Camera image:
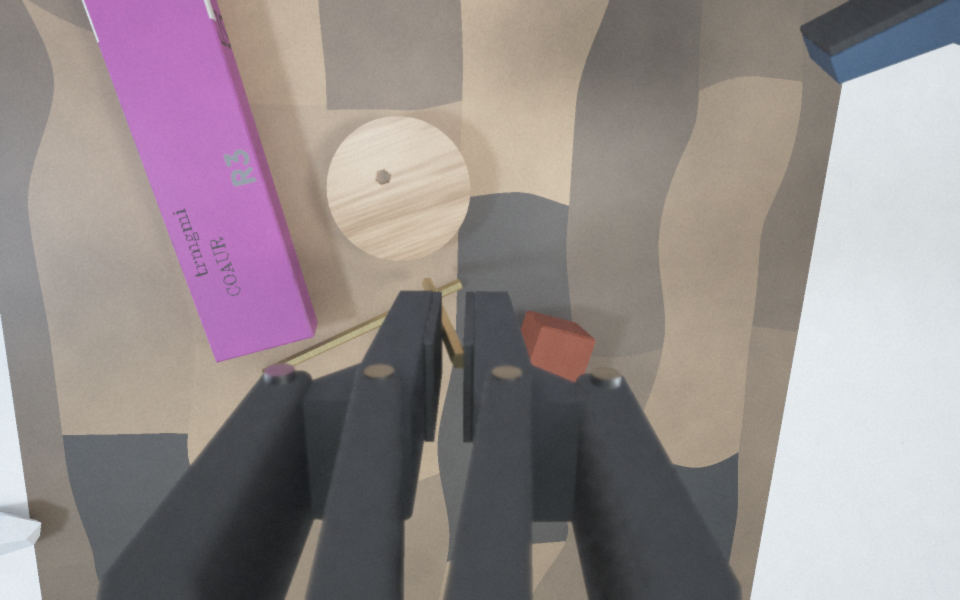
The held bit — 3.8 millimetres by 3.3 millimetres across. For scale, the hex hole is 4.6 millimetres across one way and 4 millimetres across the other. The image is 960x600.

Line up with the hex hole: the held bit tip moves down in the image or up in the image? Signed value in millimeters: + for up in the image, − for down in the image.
33.1
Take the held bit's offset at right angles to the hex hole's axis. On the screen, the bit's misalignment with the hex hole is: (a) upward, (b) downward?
(b) downward
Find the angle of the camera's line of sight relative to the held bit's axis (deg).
14°
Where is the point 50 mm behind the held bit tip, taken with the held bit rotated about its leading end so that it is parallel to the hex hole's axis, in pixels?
(446, 329)
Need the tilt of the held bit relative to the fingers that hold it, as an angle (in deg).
10°
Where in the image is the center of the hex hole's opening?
(383, 177)
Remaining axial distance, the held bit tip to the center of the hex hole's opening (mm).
Hard to tell from nearly end-on: roughly 0 to 8 mm. A look from the side would help.
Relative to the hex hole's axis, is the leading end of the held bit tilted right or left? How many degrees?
0°
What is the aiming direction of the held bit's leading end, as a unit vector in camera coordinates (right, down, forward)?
[-0.17, -0.24, 0.96]
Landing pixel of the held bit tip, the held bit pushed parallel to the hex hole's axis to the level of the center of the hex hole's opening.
(427, 282)
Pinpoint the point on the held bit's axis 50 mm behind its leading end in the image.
(446, 329)
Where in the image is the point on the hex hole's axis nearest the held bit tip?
(383, 177)
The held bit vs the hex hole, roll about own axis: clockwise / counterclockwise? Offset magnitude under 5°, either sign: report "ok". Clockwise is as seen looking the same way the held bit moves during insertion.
clockwise
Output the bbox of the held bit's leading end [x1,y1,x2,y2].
[421, 277, 432, 287]
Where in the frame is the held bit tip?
(427, 282)
